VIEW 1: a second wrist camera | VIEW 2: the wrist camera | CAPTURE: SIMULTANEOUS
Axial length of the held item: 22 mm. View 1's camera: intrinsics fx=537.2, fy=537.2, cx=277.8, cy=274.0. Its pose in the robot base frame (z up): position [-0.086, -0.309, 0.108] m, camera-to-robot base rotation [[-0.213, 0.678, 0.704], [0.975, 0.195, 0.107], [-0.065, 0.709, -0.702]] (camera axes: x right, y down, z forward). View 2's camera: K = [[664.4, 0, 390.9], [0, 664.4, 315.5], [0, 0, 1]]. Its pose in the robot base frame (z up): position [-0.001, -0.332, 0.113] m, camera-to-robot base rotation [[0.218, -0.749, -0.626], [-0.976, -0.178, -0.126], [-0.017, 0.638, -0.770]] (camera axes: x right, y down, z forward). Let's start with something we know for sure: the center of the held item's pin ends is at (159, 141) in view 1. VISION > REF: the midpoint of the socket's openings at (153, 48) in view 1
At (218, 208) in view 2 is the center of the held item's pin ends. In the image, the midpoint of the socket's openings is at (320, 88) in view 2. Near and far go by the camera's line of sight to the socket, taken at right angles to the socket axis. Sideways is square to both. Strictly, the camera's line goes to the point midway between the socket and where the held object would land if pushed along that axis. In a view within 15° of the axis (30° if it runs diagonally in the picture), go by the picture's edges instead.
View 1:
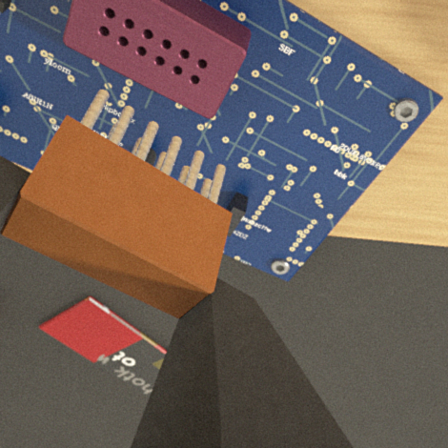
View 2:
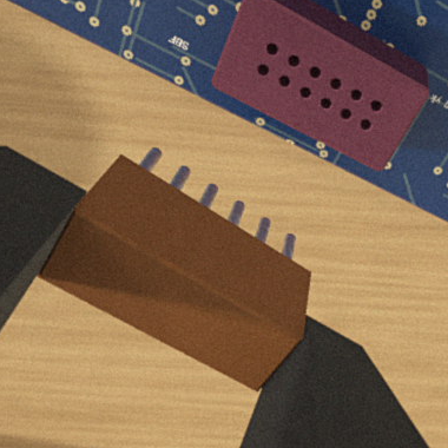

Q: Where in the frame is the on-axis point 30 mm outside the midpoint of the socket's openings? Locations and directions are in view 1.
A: (105, 136)
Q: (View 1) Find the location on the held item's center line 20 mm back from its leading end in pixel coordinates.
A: (113, 253)
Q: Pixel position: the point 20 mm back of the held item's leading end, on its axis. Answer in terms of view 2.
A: (178, 300)
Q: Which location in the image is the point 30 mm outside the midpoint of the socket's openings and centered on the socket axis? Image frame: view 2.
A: (295, 183)
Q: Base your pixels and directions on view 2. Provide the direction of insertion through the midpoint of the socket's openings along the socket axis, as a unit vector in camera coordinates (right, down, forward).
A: [0.02, -0.64, 0.77]
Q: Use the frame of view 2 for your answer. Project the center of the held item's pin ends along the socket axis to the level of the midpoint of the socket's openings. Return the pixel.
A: (265, 98)
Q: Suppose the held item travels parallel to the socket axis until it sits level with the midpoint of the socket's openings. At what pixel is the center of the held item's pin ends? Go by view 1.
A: (200, 40)
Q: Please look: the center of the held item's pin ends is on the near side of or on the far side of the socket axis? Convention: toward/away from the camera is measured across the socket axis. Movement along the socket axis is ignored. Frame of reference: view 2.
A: Far side
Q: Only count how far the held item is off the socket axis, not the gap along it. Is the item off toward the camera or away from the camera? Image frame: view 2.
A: away from the camera
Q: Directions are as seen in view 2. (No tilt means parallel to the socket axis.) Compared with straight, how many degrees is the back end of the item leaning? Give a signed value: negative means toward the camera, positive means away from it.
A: -7°
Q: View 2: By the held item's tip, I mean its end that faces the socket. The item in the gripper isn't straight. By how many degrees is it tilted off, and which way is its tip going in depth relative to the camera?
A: 7°, tip away from the camera
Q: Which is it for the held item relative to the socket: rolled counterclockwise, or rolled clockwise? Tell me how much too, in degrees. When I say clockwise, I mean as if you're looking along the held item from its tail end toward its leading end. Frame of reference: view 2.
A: Clockwise, 9°
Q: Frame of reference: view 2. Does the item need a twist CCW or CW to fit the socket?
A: It needs a 9° twist CCW.
